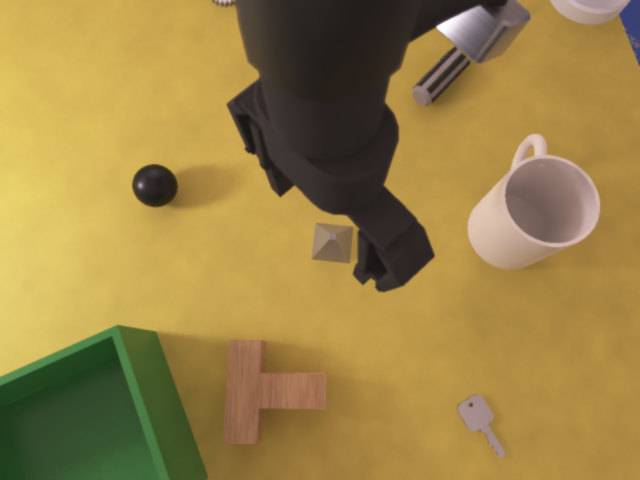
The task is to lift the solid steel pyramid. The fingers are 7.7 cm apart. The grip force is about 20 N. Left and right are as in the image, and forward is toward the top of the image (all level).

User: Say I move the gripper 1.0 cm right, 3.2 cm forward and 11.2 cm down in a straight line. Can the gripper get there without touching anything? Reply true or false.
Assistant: true
